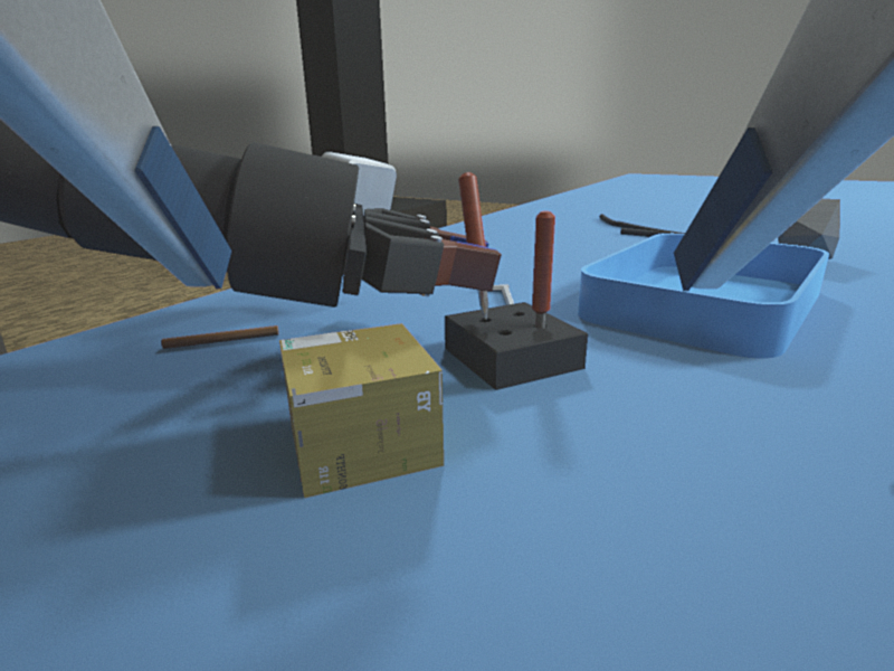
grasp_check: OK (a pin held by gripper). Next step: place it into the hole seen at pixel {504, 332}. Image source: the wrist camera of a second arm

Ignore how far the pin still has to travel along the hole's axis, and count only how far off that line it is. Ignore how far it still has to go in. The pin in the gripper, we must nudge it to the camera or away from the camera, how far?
To the camera, 4.9 mm.
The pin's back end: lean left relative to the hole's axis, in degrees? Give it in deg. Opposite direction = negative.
9
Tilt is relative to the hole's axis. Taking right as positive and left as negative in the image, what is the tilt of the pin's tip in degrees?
9°
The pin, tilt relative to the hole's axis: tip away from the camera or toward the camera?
toward
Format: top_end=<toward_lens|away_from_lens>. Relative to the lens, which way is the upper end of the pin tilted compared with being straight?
top_end=away_from_lens
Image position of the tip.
[486, 319]
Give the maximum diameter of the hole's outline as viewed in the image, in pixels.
12 px
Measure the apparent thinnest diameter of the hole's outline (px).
4 px
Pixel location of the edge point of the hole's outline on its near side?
[504, 334]
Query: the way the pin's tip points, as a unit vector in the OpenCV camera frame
[0.13, 0.99, 0.00]
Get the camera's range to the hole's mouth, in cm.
24.7 cm
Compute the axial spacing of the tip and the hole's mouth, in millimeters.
4.7 mm
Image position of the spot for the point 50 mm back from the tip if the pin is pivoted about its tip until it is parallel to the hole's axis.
[487, 210]
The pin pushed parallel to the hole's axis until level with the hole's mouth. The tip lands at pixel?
[486, 328]
